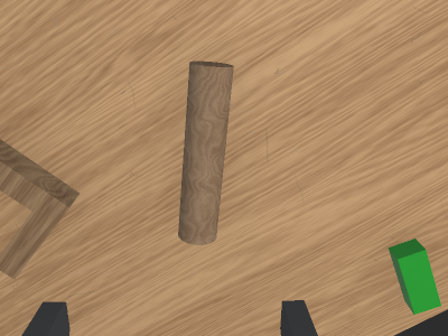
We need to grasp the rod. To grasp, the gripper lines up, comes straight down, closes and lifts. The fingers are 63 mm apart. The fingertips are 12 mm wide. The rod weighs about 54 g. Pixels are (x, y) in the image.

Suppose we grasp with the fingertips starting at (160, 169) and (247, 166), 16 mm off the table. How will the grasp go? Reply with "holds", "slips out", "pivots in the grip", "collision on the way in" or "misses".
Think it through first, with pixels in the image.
Way in: clear.
The fingers overlap it by 14 mm from their tips.
Width at the pads: 30 mm
Once gripped, the pads press on it about 10° from head-on.
Weight: about 54 g
Center of mass: (204, 155), 9 mm horizontally from the middle of where it's gripped
The pads can hold that.
Answer: holds
